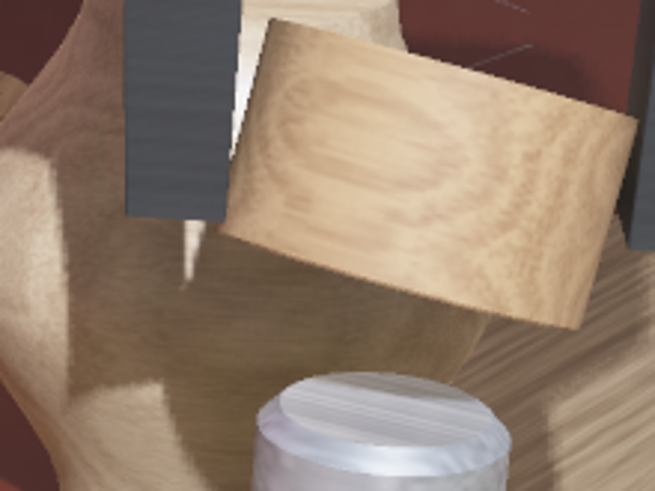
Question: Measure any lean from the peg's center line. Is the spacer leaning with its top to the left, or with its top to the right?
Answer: Top to the right
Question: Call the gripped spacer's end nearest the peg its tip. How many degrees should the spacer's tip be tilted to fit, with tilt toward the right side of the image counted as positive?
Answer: 10°
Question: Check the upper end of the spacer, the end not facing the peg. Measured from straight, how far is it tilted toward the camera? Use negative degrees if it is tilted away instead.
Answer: -15°
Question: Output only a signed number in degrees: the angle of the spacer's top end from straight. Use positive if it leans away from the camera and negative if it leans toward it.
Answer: 15
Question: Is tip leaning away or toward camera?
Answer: toward
